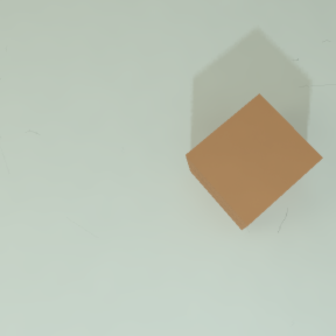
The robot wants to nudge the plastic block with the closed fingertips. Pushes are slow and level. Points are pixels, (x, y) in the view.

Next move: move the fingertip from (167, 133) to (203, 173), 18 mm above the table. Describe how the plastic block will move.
It slides, and turns counterclockwise by about 20° (seen from above).
